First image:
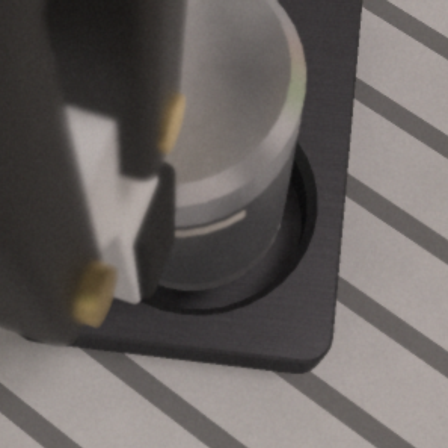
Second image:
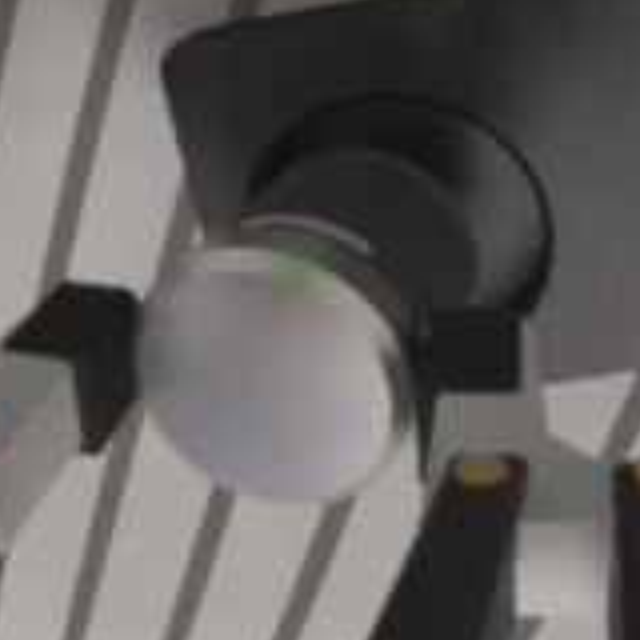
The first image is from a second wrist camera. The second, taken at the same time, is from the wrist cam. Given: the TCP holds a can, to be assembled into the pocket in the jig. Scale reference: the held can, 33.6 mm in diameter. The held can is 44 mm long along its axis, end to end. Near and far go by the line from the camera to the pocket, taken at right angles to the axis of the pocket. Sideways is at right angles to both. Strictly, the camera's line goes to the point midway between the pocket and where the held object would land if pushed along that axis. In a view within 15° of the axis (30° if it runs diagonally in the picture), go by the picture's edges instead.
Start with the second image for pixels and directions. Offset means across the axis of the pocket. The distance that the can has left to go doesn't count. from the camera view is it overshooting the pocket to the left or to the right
to the left

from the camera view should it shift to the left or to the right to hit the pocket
to the right

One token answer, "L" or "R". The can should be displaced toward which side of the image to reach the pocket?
R

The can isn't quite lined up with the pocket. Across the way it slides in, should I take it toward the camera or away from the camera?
toward

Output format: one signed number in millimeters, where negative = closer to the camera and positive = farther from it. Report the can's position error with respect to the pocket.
1.7

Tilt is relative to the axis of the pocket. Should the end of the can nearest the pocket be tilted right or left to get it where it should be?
left

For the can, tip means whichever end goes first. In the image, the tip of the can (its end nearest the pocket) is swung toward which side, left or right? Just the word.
right
